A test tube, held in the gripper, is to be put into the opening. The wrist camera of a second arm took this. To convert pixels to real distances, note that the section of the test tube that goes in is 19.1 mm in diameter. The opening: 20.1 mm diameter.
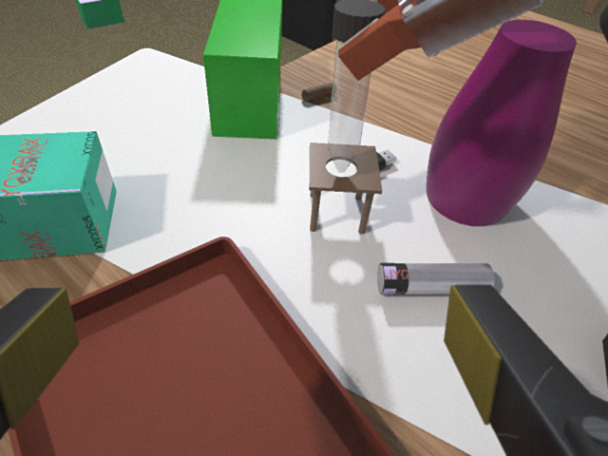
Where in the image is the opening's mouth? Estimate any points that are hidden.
(341, 166)
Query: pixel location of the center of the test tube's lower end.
(341, 170)
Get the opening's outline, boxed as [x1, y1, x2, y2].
[325, 156, 357, 176]
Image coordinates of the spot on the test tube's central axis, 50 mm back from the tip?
(349, 95)
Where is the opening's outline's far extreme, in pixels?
(343, 156)
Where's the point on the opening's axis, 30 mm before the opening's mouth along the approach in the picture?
(347, 125)
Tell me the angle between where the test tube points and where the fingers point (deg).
48°
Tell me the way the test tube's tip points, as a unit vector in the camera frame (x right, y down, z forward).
[-0.03, 0.71, 0.70]
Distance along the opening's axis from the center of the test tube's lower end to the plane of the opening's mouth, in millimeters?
1.1 mm
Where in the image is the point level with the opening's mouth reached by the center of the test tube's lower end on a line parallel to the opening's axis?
(340, 172)
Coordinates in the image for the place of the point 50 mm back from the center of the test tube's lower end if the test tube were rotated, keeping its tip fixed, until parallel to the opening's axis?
(352, 97)
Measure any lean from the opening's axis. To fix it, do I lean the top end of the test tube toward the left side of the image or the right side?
Right side
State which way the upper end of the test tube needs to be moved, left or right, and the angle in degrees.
Right, 2 degrees
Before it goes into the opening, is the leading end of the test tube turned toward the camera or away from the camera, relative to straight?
toward
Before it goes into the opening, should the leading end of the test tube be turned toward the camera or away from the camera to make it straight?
away
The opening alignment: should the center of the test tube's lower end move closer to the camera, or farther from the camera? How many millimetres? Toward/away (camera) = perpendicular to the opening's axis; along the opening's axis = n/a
farther, 5.7 mm
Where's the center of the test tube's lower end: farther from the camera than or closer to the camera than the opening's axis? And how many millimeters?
closer, 5.7 mm
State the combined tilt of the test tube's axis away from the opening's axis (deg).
3°
